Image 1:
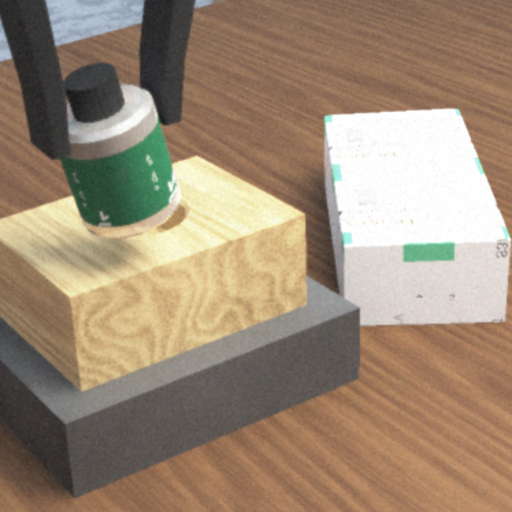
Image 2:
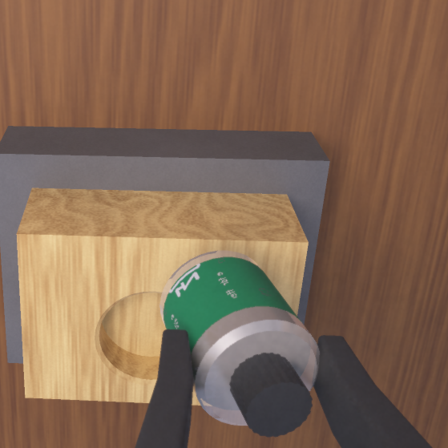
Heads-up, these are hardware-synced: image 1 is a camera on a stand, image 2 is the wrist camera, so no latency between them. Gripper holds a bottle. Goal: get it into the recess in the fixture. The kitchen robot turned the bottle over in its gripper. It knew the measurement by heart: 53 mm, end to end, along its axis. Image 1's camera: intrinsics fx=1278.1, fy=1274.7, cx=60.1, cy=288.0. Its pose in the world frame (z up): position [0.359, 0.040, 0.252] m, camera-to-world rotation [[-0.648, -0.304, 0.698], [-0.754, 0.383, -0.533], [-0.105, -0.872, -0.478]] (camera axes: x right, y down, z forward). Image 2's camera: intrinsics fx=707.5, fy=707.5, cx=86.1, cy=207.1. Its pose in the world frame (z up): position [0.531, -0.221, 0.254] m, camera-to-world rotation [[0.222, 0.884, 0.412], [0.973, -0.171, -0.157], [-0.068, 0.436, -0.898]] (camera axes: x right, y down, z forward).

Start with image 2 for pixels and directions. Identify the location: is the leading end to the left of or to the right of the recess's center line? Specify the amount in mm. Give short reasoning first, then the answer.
Leading end at (212, 295), recess at (152, 340)
Gap along the axis ≈ 17.5 mm
Pushed straight in, it lands at (207, 267)
Its miss has a component of 61.4 px right
Scale that way ≈ 2.88 px/mm
Offset = 61.4 / 2.88 = 21.3 mm
Answer: Right, 21.3 mm
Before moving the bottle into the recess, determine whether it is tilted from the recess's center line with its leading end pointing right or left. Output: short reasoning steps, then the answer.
Leading end at (212, 295)
50 mm back along its center line: (274, 401)
If it were straight, that would be at (230, 404)
The difference has a component of 44.6 px right
At about 4.02 px/mm, that's 44.6 / 4.02 = 11.1 mm
Its rear end leans asin(11.1 / 50) = 13° that way, so its leading end points left
Answer: Left
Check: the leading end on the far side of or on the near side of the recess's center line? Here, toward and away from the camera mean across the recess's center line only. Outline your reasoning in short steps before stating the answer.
Image 2: leading end at (212, 295), recess at (152, 340)
Image 1: leading end at (132, 211), recess at (134, 213)
Let g be the gap along the axis, d the offset away from image 2's camera, and s the offset to the right in image 2
s ≈ 21.3 mm
In image 2 it looks -13.6 mm out along the axis: 0.59 g + 0.8 d - 0.06 s = -13.6
In image 1 it looks 0.5 mm out along the axis: 0.9 g + 0.35 d - 0.25 s = 0.5
Solving: g = 17.5 mm, d = -28.3 mm
Answer: Near side
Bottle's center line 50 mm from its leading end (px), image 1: (91, 85)
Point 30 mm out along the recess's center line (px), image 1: (127, 138)
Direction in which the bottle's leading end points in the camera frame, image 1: [0.29, 0.78, 0.55]
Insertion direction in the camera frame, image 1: [0.11, 0.87, 0.48]
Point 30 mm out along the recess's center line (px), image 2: (153, 396)
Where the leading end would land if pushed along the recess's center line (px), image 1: (136, 256)
